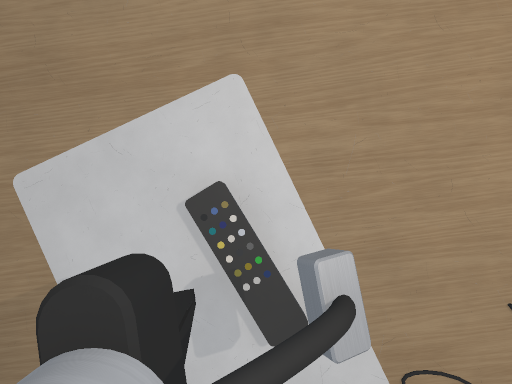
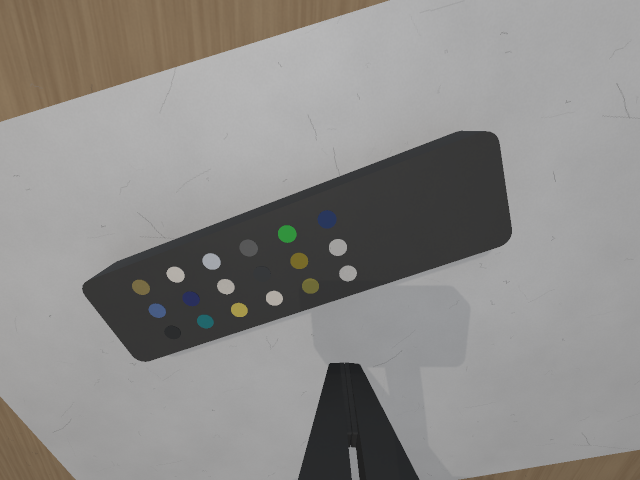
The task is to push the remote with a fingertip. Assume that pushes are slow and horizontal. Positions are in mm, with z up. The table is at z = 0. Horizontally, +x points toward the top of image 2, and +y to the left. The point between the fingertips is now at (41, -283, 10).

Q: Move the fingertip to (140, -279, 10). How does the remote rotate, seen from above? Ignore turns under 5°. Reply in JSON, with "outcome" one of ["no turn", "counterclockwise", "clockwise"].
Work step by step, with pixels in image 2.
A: The push goes from (343, 368) to (341, 162).
In image 2, it goes mostly up.
The center of mass is at (291, 254).
The push's line passes right of the center of mass.
Pushing up, right of the center of mass, turns it counterclockwise.
Answer: {"outcome": "counterclockwise"}

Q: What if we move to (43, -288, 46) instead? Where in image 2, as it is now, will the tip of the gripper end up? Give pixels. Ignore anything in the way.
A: (365, 438)

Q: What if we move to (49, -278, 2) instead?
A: (332, 344)
